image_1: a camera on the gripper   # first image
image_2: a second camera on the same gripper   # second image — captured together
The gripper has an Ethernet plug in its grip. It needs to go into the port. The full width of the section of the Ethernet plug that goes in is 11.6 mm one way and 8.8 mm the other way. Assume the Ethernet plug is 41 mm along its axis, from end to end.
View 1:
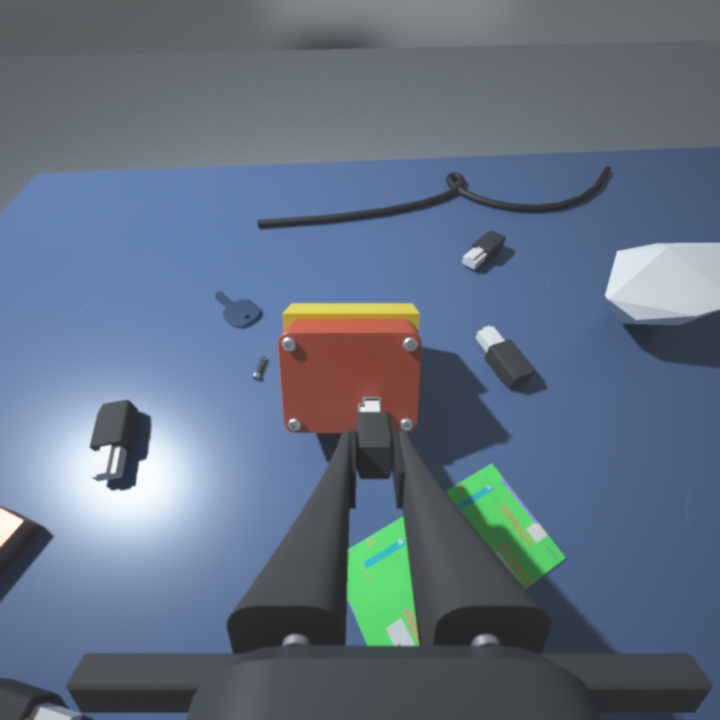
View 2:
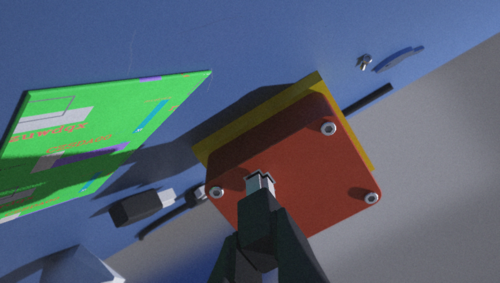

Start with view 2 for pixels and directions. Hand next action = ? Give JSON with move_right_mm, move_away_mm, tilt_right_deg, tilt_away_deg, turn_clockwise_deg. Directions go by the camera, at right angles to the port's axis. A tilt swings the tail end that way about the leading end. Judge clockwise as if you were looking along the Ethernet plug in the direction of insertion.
{"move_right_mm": 0.1, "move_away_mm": 0.1, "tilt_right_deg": 0, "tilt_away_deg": 0, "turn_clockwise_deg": 0}
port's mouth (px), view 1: [371, 409]
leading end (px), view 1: [371, 411]
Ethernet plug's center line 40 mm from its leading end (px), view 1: [374, 461]
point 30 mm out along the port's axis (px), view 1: [373, 443]
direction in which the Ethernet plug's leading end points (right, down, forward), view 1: [0.00, -0.34, 0.94]
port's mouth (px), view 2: [259, 184]
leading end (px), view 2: [259, 186]
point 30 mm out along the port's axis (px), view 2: [264, 229]
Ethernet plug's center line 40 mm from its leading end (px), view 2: [266, 251]
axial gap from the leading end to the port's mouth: 1.8 mm
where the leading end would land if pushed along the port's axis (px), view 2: [259, 184]
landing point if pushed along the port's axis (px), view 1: [371, 409]
